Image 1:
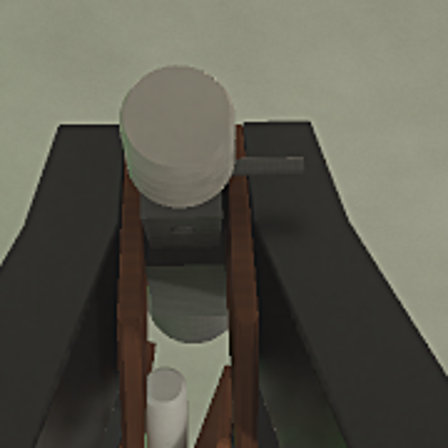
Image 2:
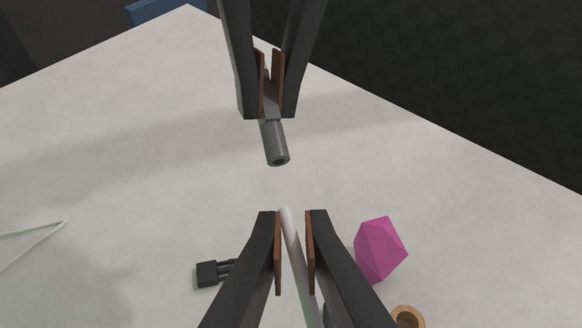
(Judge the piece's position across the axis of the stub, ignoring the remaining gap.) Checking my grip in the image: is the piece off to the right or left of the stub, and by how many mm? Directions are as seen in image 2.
Right, 4 mm
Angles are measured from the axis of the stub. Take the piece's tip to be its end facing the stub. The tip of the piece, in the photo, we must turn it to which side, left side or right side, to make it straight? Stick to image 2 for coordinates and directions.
right
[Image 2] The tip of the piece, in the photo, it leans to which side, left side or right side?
left
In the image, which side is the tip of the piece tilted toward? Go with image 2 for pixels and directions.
Left
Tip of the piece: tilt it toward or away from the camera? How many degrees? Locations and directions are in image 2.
Toward, 11°
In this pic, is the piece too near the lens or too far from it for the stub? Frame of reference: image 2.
Too far
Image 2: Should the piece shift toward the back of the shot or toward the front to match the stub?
Toward the front
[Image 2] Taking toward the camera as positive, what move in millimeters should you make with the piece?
2 mm
